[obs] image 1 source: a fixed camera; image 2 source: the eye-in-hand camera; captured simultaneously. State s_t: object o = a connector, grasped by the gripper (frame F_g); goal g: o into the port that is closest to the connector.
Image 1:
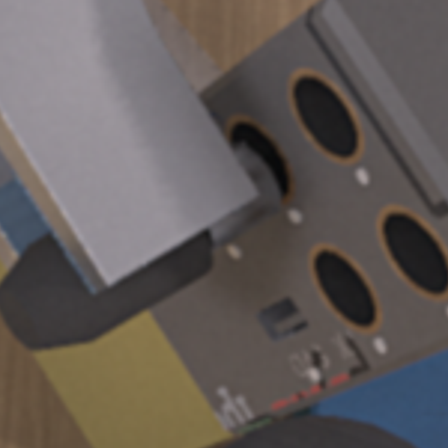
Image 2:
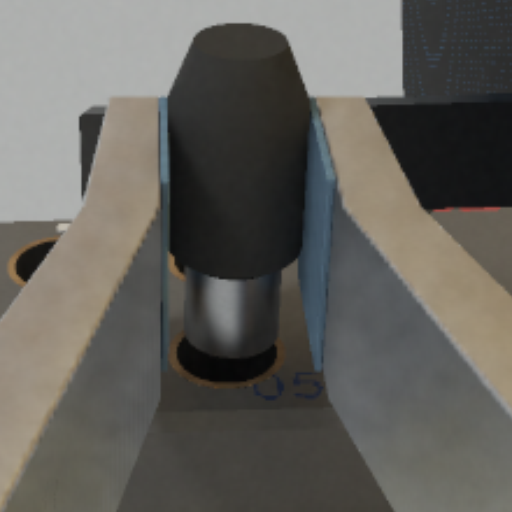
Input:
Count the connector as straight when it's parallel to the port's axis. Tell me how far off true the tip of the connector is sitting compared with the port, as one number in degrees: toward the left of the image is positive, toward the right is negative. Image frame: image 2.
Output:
2°
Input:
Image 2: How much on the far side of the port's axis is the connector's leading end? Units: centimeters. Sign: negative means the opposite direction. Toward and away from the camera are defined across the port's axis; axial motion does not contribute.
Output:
0.17
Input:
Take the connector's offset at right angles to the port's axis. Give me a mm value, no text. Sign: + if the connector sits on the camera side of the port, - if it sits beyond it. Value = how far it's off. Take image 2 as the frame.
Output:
-1.7
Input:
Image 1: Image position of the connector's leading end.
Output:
[263, 172]
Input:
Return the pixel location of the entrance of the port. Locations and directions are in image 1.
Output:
[260, 159]
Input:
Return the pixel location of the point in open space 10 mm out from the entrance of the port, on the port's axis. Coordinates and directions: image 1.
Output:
[197, 196]
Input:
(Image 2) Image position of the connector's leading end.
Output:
[230, 341]
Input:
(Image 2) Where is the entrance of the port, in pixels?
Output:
[226, 352]
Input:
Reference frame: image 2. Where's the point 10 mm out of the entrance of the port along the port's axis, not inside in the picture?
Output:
[225, 281]
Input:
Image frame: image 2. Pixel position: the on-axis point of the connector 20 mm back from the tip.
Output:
[235, 195]
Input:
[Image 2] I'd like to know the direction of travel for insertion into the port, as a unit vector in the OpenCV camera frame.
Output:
[0.04, 0.89, 0.46]
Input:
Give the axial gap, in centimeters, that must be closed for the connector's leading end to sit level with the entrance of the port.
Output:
0.03 cm
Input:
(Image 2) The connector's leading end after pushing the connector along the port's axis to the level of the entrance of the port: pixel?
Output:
[230, 343]
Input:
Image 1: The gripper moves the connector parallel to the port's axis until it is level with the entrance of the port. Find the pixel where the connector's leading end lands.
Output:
[265, 171]
